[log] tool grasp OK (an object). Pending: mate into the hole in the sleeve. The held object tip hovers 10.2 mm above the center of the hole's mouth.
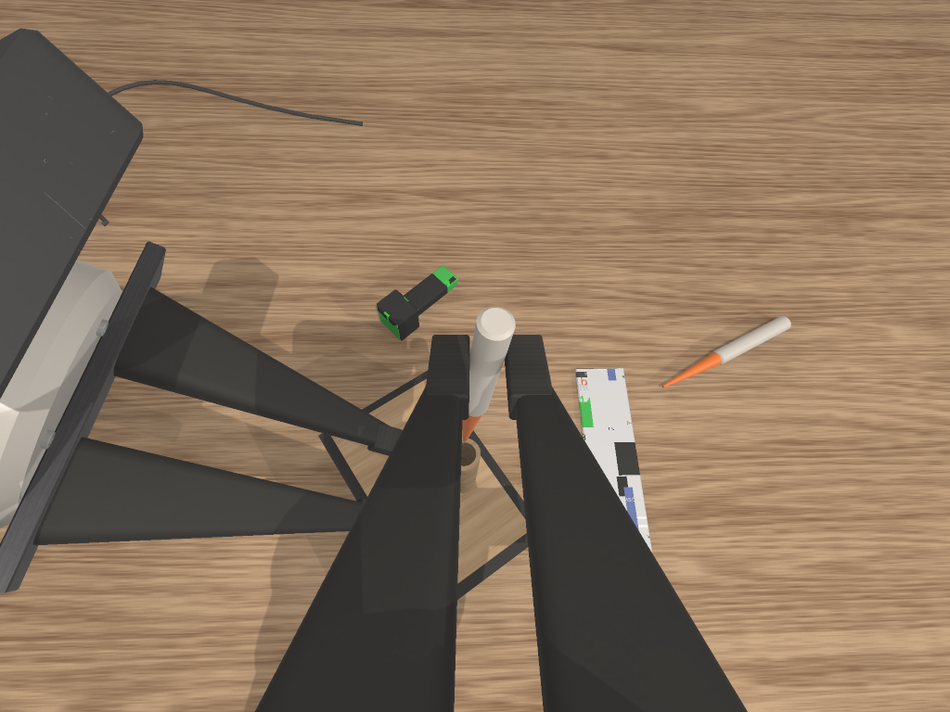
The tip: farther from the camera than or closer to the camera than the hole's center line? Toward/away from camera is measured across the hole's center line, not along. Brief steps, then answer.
Tip at (464, 440), hole at (463, 454)
Gap along the axis ≈ 10.2 mm
Pushed straight in, it lands at (464, 447)
Its miss has a component of 6.9 px farther from the camera
Scale that way ≈ 2.38 px/mm
Offset = 6.9 / 2.38 = 2.9 mm
So: farther
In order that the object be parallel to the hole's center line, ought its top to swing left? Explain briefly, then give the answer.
Tip at (464, 440)
50 mm back along its center line: (477, 394)
If it were straight, that would be at (469, 394)
The difference has a component of 7.6 px right
At about 3.2 px/mm, that's 7.6 / 3.2 = 2.4 mm
Its top leans asin(2.4 / 50) = 3° that way, so its tip points left
So: yes
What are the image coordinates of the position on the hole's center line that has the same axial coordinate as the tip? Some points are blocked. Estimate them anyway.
(464, 447)
